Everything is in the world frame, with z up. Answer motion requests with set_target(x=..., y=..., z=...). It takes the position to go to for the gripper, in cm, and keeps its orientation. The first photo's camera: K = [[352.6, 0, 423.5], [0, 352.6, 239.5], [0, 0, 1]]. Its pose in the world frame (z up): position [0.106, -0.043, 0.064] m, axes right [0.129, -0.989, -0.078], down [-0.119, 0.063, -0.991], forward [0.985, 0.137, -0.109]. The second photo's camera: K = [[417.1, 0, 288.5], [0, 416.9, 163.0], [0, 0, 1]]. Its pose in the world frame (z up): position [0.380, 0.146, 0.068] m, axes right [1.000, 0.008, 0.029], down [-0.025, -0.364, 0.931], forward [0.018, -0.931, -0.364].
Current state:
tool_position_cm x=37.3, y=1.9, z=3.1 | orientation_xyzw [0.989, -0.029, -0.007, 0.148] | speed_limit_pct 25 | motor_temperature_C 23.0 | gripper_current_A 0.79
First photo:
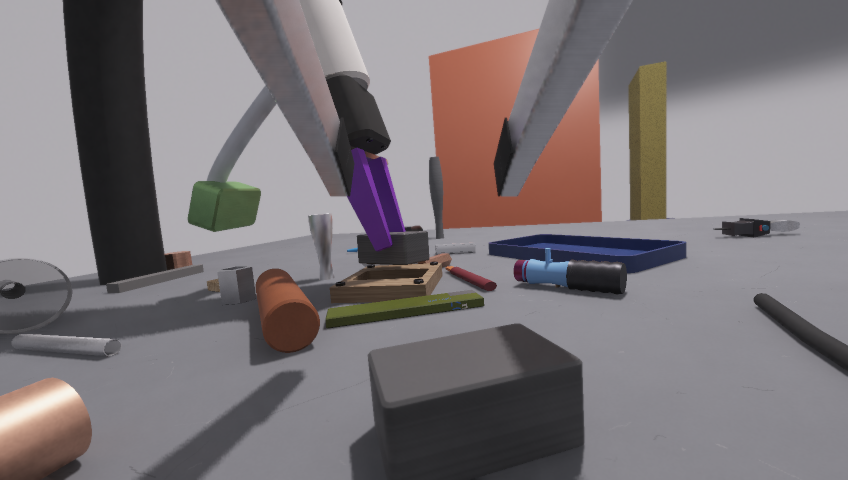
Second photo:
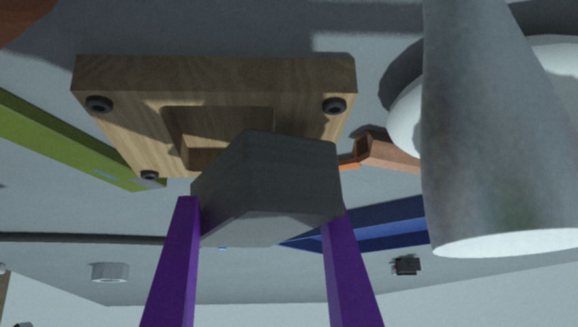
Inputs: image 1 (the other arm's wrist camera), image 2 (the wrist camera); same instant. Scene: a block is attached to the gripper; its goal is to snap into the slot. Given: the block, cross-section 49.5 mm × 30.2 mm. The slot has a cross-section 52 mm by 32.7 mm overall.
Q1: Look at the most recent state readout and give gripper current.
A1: 0.79 A
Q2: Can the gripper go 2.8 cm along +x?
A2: set_target(x=40.1, y=1.9, z=3.1)
